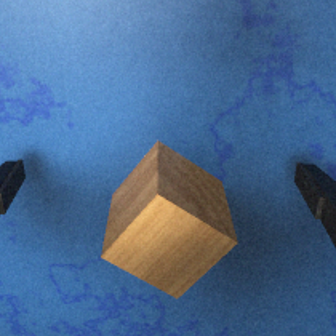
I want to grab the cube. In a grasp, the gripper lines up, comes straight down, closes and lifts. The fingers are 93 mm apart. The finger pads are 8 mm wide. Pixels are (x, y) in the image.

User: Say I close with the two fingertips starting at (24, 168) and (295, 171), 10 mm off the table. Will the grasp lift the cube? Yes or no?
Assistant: No
